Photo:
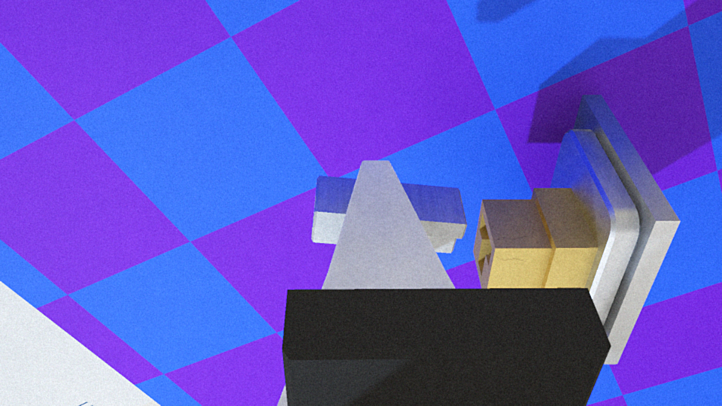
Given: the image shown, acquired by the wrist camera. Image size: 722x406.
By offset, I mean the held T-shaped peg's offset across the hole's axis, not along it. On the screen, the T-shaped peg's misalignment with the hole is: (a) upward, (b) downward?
(a) upward
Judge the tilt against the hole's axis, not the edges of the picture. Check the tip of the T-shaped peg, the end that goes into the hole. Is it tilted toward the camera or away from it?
Away from it
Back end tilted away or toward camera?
toward
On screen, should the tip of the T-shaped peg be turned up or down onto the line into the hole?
up
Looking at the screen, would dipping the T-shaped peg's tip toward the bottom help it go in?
No
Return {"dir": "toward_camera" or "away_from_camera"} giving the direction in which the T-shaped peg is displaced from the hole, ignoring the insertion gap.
{"dir": "toward_camera"}
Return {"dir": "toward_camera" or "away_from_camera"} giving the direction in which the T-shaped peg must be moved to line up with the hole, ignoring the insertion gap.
{"dir": "away_from_camera"}
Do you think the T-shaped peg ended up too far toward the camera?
Yes
